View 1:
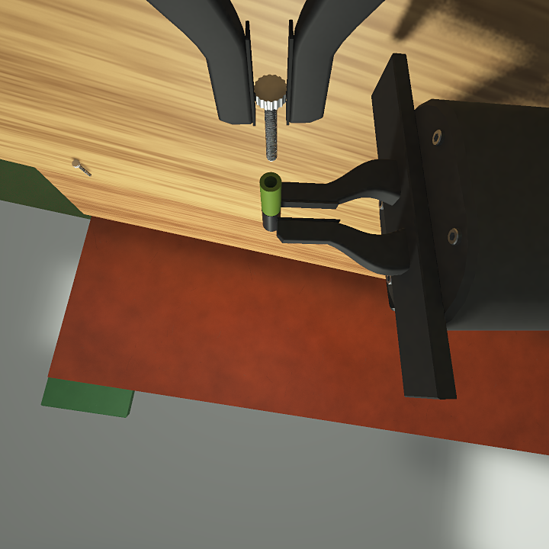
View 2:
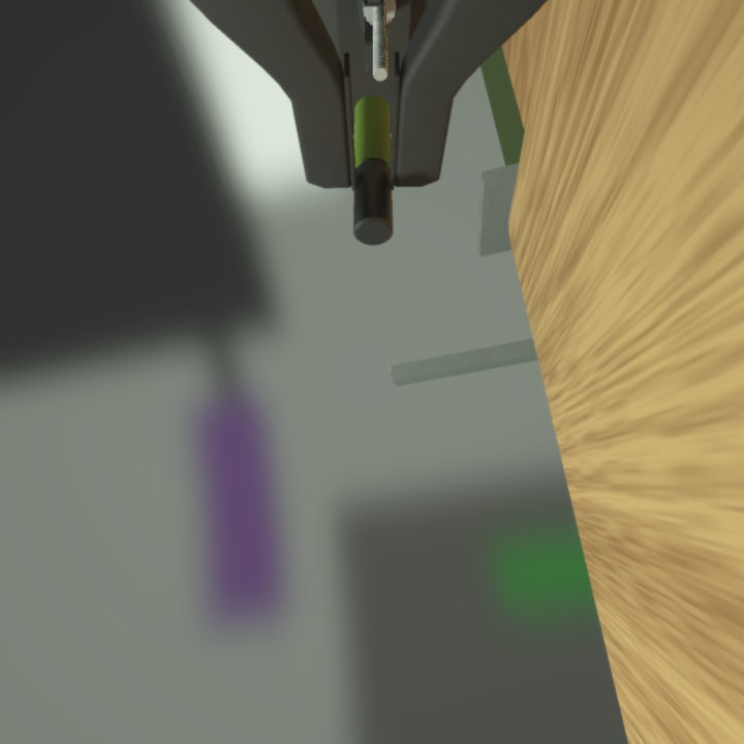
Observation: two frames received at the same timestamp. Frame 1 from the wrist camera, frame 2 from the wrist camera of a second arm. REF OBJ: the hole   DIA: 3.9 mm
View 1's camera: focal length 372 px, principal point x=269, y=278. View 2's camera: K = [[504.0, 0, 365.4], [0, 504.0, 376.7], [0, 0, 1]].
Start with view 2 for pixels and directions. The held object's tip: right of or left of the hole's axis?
Right

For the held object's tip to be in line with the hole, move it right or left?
Left

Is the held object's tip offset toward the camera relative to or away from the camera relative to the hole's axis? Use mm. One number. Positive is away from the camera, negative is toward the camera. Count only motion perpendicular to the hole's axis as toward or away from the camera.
-0.4
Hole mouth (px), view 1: x=270, y=181
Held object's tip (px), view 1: x=271, y=156
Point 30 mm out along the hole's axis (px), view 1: x=268, y=110
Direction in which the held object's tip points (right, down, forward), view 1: [0.02, 0.28, 0.96]
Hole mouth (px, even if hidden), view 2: x=372, y=111
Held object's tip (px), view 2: x=380, y=74
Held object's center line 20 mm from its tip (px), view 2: x=379, y=15
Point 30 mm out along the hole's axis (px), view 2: x=371, y=17
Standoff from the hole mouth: 10.1 mm
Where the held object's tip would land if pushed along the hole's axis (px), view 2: x=381, y=108
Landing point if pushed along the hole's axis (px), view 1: x=272, y=176
